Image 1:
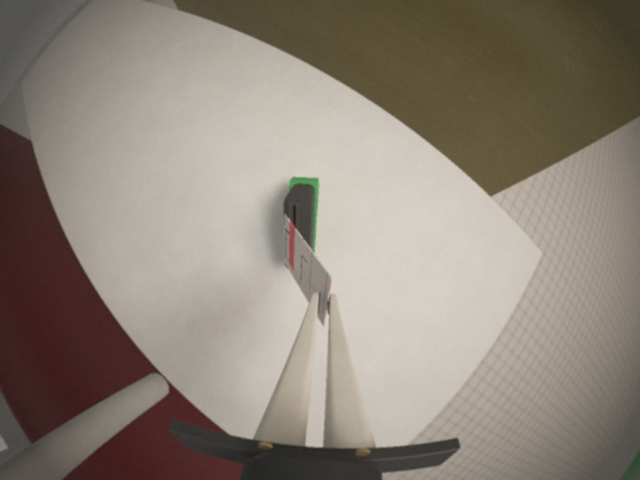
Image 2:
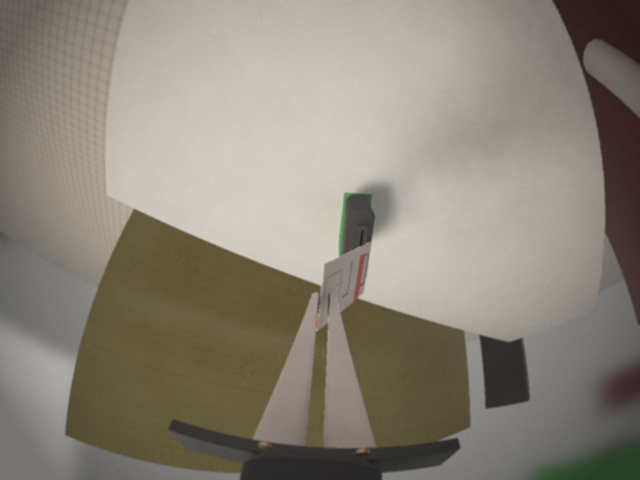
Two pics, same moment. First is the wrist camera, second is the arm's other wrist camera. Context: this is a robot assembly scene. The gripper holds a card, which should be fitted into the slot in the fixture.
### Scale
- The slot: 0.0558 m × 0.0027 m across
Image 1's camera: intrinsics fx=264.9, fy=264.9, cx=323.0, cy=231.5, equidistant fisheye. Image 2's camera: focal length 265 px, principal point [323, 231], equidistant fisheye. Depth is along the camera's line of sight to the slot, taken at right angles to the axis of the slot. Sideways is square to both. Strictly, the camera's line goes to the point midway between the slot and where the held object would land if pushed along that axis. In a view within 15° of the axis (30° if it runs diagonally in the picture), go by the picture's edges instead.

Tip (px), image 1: [284, 239]
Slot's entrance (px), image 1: [294, 231]
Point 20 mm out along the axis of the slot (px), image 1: [291, 239]
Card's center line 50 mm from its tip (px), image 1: [306, 273]
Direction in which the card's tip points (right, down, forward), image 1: [-0.46, -0.52, 0.72]
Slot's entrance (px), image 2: [359, 254]
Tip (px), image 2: [367, 267]
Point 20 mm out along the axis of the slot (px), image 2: [361, 264]
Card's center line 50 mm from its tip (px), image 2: [343, 284]
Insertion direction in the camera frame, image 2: [0.04, -0.39, 0.92]
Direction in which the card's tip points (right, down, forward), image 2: [0.53, -0.15, 0.84]
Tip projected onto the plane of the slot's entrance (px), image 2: [365, 256]
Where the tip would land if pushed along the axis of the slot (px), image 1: [288, 229]

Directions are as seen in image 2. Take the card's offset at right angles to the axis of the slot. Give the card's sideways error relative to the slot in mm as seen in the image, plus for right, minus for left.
+5.1 mm

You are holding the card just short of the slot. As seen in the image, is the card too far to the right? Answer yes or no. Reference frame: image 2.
Yes

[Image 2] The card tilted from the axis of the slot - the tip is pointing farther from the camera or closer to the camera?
Farther

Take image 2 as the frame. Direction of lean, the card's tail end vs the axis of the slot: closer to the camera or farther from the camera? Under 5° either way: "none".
Closer

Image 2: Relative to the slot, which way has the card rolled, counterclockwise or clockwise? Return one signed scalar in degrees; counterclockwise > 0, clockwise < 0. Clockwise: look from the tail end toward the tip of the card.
0

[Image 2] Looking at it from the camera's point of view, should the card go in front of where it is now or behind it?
front

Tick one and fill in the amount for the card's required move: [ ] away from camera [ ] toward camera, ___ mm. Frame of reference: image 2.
Toward camera, 3.1 mm

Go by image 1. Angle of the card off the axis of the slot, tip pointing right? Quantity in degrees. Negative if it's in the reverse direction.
-32
